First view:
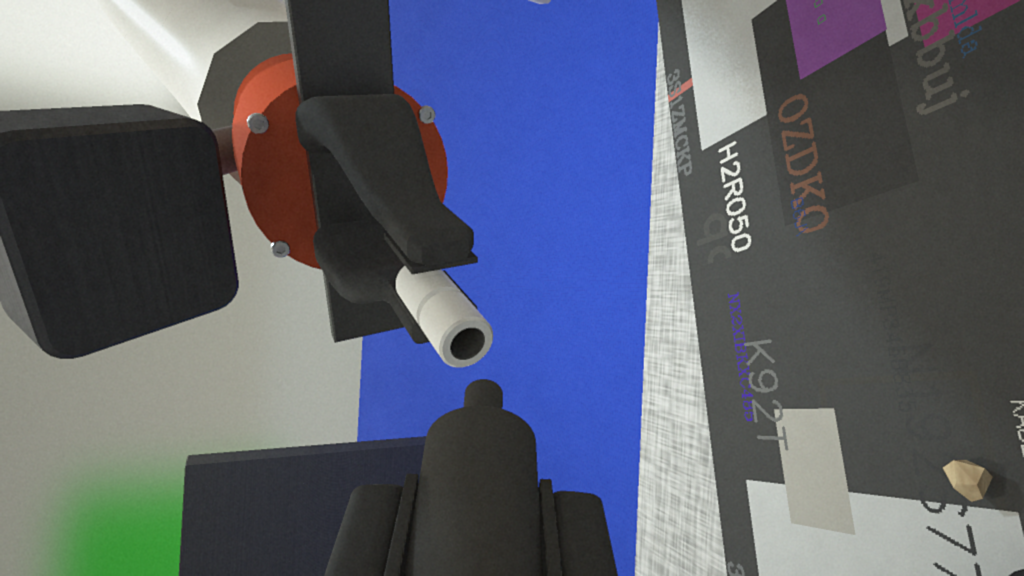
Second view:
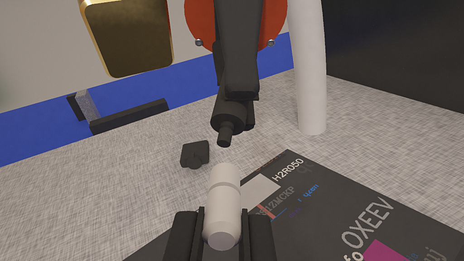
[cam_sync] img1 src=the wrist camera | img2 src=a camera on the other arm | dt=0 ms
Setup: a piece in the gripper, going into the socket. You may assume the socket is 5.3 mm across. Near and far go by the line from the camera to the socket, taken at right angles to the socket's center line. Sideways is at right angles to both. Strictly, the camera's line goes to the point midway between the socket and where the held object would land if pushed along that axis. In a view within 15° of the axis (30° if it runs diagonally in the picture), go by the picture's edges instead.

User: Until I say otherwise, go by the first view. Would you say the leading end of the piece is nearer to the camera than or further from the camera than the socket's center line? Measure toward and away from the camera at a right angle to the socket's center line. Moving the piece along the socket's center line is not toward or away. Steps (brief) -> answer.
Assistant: The first view: leading end at (483, 392), socket at (467, 343)
The second view: leading end at (223, 144), socket at (225, 174)
Let g be the gap along the axis, d the offset away from the first view's camera, and s the offset to the right in the first view
s ≈ -2.2 mm
In the first view it looks 6.2 mm out along the axis: 0.64 g + 0.76 d + 0.02 s = 6.2
In the second view it looks 10.2 mm out along the axis: 0.6 g - 0.39 d - 0.7 s = 10.2
Solving: g = 12.8 mm, d = -2.5 mm
Answer: nearer
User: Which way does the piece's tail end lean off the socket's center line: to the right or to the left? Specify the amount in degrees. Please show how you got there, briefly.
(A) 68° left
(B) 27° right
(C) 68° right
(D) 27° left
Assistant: Leading end at (483, 392)
20 mm back along its center line: (476, 538)
If it were straight, that would be at (566, 507)
The difference has a component of 92.1 px to the left
At about 10.25 px/mm, that's 92.1 / 10.25 = 9.0 mm
Its tail end leans asin(9.0 / 20) = 27° that way, so its leading end points to the right
Answer: D
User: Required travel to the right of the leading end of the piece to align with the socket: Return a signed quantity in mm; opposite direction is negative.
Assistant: +2.2
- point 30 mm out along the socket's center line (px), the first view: (577, 485)
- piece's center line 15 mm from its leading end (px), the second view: (230, 111)
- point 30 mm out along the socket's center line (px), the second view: (227, 130)
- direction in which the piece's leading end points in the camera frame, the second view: [-0.15, 0.79, -0.59]
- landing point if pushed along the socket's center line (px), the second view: (221, 165)
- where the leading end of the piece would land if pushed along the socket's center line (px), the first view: (447, 342)
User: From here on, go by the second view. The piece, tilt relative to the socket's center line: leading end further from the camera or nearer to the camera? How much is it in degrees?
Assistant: 27° further
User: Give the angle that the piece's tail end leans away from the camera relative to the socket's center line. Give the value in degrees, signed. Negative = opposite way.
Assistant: -27
